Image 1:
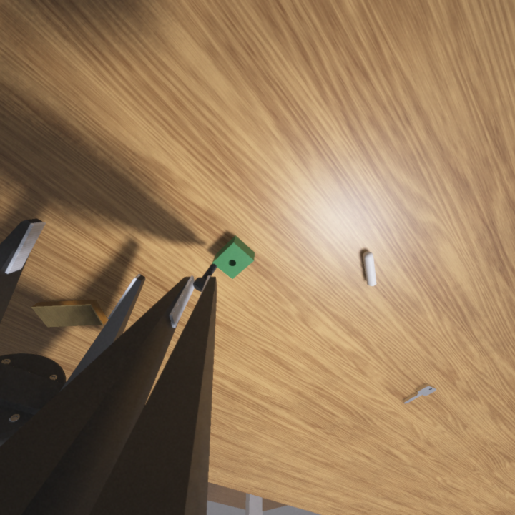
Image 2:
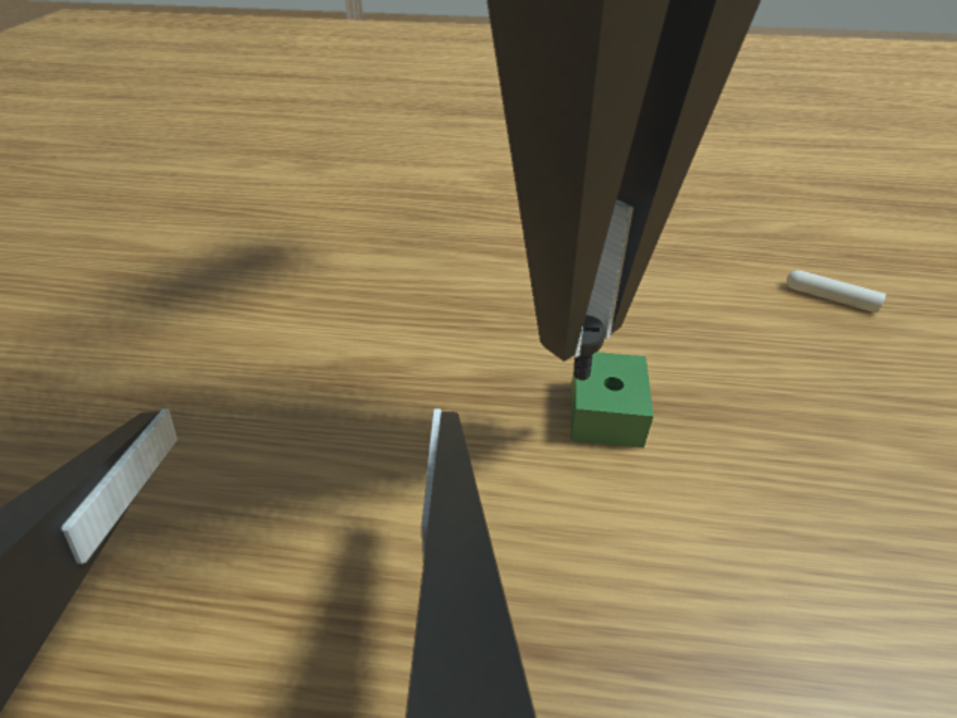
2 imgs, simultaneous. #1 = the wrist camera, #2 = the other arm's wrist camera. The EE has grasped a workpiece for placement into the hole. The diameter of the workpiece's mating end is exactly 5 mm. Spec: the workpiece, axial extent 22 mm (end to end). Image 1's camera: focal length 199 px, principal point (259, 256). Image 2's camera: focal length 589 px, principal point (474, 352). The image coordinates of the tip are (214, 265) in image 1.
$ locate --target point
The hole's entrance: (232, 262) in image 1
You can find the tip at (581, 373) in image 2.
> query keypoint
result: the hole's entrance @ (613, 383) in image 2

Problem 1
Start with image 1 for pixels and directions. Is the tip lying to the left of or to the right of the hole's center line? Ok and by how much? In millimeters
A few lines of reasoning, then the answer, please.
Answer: Tip at (214, 265), hole at (232, 262)
Gap along the axis ≈ 9.2 mm
Pushed straight in, it lands at (216, 259)
Its miss has a component of 16.1 px to the left
Scale that way ≈ 1.29 px/mm
Offset = 16.1 / 1.29 = 12.5 mm
So: 12.5 mm left
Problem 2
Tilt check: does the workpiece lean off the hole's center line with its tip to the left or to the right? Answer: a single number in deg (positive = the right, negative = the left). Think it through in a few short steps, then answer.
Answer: Tip at (214, 265)
20 mm back along its center line: (200, 284)
If it were straight, that would be at (208, 281)
The difference has a component of 6.3 px to the left
At about 1.56 px/mm, that's 6.3 / 1.56 = 4.0 mm
Its rear end leans asin(4.0 / 20) = 12° that way, so its tip points to the right
So: 12
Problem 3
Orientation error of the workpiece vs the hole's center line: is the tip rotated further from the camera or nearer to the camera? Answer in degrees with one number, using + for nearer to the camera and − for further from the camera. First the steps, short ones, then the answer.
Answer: Tip at (214, 265)
20 mm back along its center line: (200, 284)
If it were straight, that would be at (208, 281)
The difference has a component of 5.5 px further from the camera
At about 1.2 px/mm, that's 5.5 / 1.2 = 4.6 mm
Its rear end leans asin(4.6 / 20) = 13° that way, so its tip points nearer to the camera
So: 13
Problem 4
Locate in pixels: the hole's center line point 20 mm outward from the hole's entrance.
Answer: (228, 277)
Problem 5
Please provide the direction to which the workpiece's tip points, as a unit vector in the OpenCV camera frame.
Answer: [0.26, -0.59, 0.76]
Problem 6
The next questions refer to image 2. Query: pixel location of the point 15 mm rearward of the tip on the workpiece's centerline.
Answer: (584, 344)
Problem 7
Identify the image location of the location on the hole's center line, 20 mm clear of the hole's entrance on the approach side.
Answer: (625, 332)
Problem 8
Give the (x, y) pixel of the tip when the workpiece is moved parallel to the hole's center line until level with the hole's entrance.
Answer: (577, 396)
